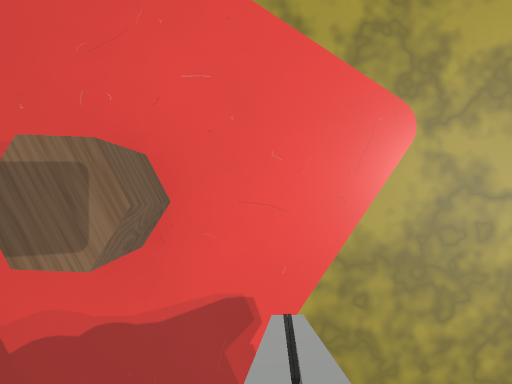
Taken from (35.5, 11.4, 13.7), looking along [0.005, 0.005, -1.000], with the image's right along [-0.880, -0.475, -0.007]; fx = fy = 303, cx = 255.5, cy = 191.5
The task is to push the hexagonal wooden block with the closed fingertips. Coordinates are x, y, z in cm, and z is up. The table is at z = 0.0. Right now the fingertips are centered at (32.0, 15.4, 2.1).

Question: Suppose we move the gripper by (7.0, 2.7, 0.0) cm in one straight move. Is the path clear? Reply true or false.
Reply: true

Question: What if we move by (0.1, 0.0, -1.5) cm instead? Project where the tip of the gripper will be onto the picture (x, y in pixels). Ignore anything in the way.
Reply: (282, 309)

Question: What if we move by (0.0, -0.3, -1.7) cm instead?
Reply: (286, 302)

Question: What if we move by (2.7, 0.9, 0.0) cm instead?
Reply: (214, 312)

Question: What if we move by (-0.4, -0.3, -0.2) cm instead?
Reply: (298, 322)
